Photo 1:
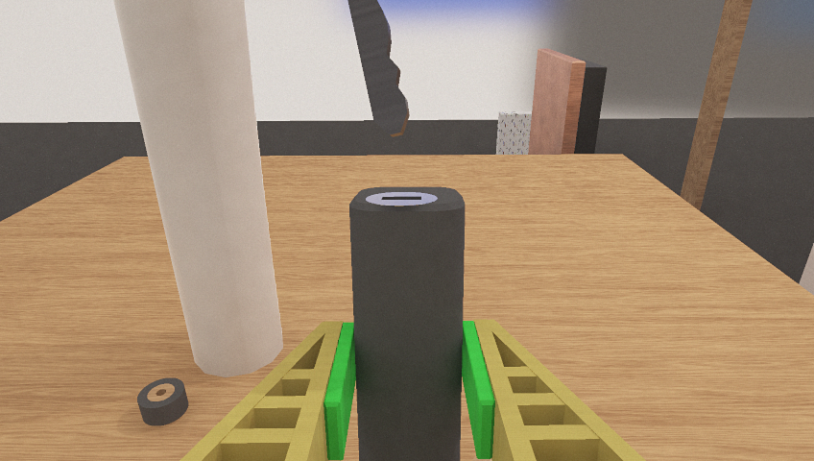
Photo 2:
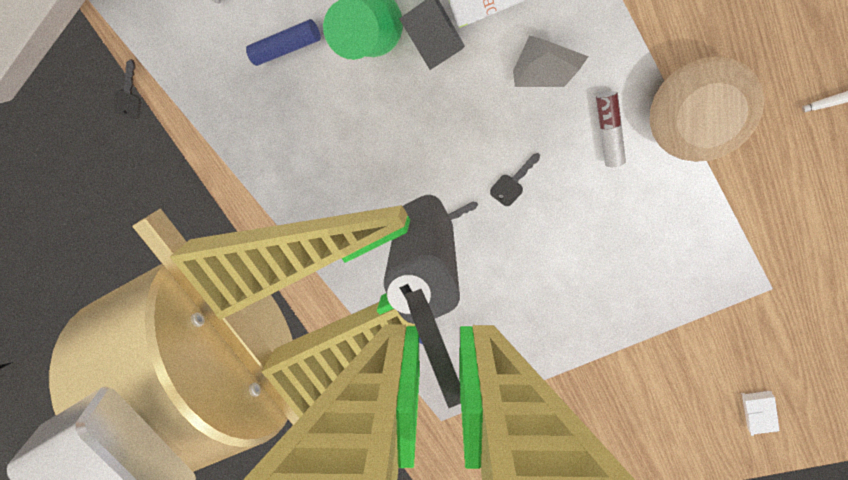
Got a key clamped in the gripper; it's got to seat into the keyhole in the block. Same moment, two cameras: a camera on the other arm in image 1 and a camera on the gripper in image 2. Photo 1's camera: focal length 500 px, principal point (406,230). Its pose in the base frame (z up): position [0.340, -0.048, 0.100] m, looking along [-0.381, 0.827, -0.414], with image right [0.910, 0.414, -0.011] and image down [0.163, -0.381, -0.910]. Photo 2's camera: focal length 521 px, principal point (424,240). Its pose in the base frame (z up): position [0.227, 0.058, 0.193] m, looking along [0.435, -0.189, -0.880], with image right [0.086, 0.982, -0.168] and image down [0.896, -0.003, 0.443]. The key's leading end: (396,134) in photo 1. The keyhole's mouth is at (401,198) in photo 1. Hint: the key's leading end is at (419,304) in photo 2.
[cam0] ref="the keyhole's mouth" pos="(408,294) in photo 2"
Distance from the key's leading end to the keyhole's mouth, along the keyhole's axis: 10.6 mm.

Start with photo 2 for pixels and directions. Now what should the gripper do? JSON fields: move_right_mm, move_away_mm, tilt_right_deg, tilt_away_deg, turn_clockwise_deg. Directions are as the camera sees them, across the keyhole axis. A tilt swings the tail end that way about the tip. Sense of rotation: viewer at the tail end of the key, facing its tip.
{"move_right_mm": -3.0, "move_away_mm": 2.9, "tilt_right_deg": -5, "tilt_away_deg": 17, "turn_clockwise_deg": -7}
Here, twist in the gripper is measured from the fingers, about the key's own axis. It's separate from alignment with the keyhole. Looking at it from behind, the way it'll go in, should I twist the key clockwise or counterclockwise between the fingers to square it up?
clockwise
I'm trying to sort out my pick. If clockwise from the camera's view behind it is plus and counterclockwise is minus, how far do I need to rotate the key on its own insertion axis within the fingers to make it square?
21°
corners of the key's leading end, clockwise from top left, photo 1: (389,135), (400,132), (403,134), (392,137)
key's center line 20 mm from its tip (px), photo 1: (372,22)
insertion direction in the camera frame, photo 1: [0.01, 0.97, 0.25]
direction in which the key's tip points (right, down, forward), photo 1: [0.21, 0.98, 0.01]
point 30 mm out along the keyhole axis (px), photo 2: (403,355)
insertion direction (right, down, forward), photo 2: [0.02, -0.37, 0.93]
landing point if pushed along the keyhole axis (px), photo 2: (419,286)
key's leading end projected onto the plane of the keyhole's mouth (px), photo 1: (397,194)
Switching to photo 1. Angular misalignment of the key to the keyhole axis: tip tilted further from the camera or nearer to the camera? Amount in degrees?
nearer, 14°
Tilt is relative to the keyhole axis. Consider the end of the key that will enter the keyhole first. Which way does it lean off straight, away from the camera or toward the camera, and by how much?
Toward the camera, 14°
